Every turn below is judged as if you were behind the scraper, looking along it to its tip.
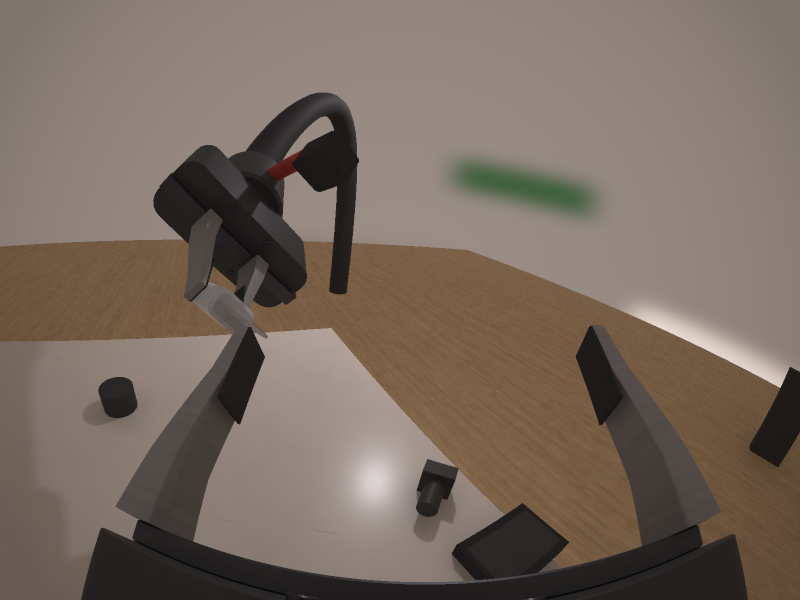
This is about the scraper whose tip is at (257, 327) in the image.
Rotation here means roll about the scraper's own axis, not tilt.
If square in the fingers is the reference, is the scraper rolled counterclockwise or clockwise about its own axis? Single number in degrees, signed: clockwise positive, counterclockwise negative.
-4
